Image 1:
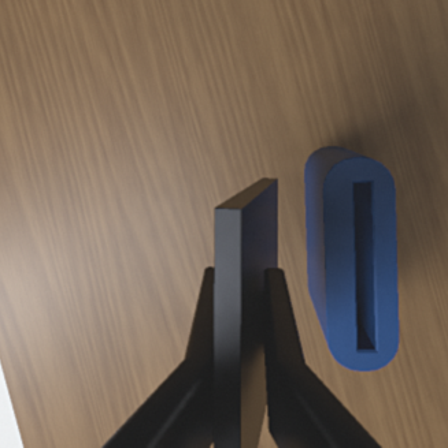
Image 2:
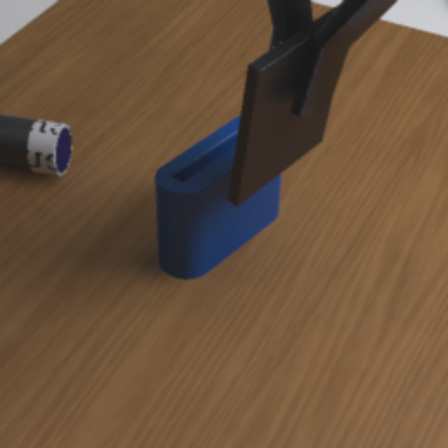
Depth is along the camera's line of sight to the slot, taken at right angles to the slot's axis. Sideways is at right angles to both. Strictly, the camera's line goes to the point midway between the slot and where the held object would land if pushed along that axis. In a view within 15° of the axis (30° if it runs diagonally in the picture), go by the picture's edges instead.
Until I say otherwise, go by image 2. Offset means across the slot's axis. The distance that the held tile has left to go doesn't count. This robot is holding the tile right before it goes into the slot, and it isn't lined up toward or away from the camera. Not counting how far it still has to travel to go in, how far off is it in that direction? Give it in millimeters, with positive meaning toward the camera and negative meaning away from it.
+23.2 mm
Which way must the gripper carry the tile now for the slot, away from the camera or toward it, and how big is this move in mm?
Away from the camera, 23.2 mm.
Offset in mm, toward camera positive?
23.2 mm
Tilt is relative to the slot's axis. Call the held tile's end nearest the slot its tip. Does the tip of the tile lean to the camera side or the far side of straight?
It leans to the far side, by 9.4°.
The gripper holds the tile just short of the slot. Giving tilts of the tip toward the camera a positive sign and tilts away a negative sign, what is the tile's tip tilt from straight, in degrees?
-9.4°
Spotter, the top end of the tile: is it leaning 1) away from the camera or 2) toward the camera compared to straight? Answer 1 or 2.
2
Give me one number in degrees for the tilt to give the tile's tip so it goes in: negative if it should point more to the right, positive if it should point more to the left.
-5.6°
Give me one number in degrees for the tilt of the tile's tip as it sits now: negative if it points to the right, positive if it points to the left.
+5.6°
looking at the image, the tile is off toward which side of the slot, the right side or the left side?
the right side
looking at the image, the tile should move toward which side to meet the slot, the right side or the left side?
the left side
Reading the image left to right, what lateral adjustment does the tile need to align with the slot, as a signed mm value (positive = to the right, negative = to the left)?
-25.5 mm
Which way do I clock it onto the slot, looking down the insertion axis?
Counterclockwise
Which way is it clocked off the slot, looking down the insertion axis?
Clockwise
